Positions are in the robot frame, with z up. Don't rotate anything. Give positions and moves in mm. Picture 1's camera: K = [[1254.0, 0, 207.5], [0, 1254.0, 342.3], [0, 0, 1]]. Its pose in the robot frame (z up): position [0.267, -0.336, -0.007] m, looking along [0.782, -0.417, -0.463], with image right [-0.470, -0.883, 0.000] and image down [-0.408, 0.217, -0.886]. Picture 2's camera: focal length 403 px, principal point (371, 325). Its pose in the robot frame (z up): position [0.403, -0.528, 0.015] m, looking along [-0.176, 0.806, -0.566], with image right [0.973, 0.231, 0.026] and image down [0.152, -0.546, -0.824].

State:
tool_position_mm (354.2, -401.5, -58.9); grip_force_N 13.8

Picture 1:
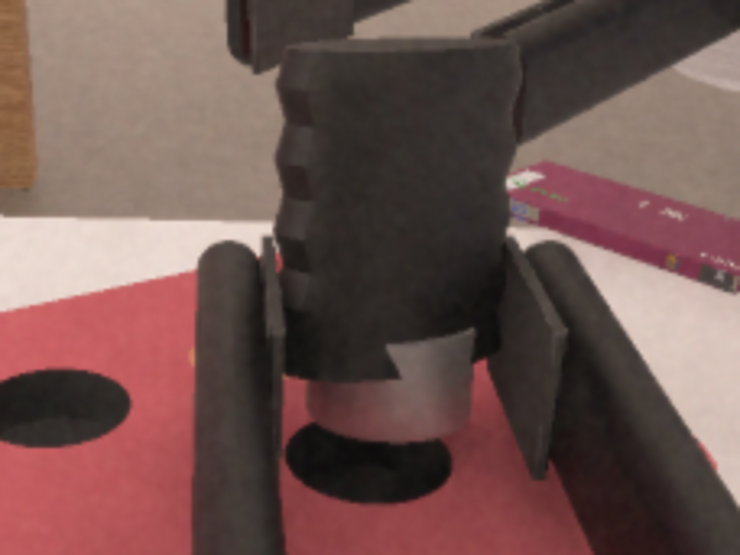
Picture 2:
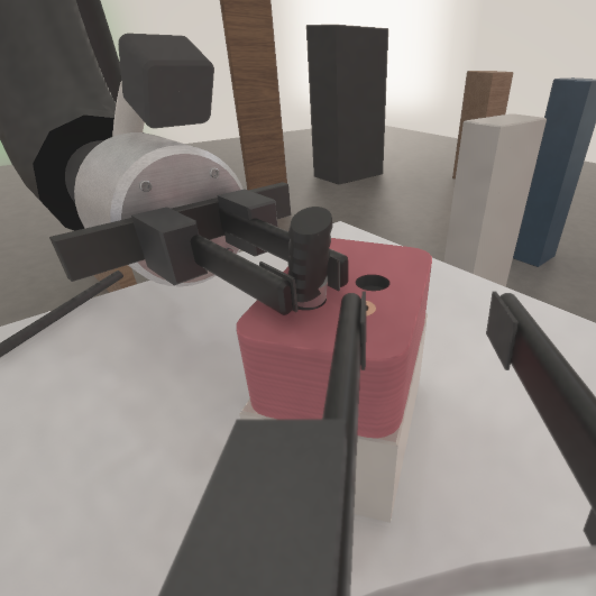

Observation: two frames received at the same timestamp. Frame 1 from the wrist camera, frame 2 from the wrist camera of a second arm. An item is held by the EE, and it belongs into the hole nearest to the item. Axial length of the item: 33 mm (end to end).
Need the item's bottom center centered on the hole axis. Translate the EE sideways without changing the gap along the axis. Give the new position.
(353.2, -399.0, -58.9)
